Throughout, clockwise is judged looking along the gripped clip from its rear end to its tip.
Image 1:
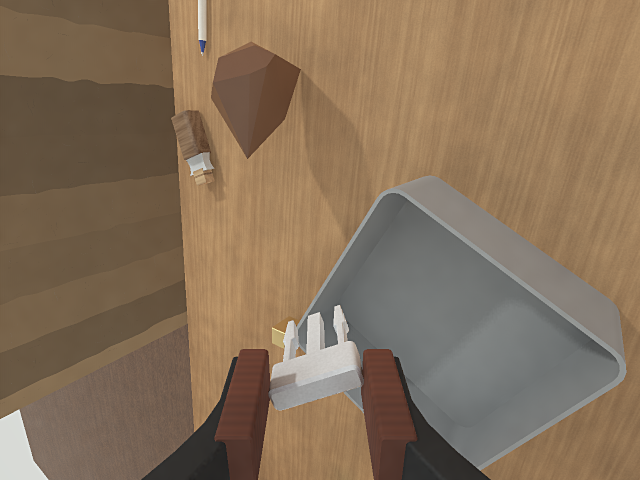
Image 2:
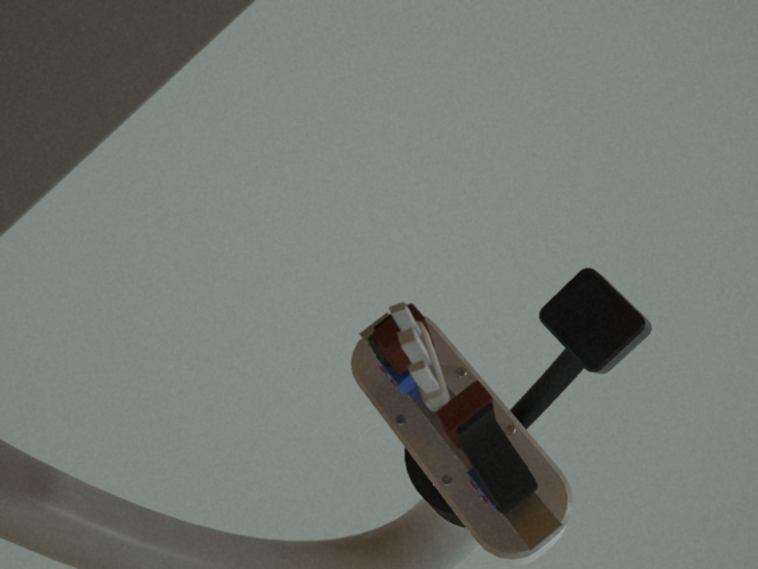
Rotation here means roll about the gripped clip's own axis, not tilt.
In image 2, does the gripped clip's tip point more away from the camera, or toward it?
Toward
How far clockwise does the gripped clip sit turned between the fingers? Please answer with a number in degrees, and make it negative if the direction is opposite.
-20
